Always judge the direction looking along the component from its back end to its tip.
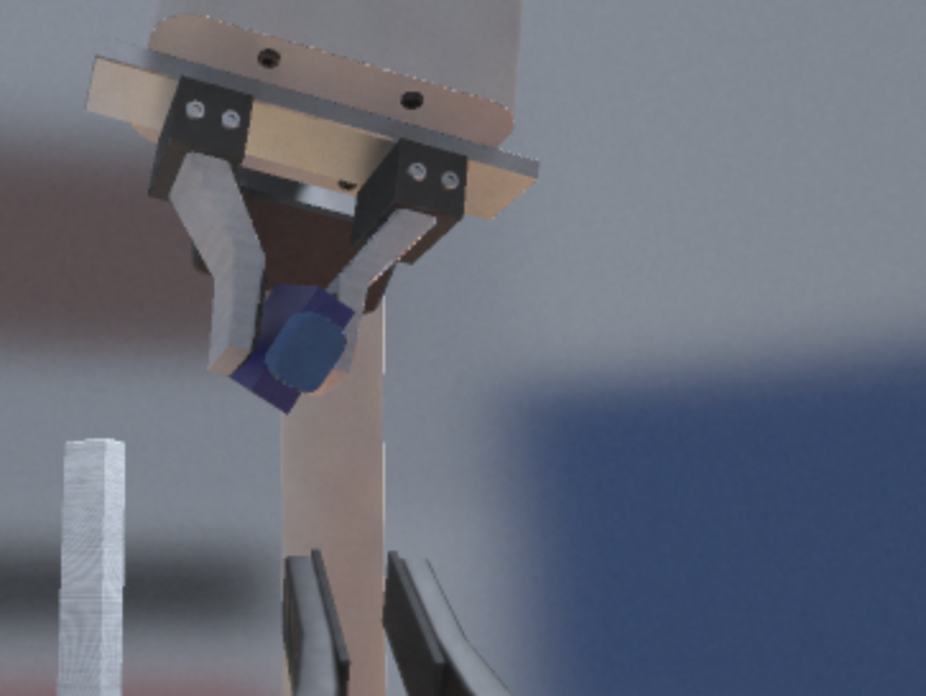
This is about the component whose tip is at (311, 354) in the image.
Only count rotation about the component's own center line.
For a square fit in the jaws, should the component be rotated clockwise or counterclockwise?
Clockwise
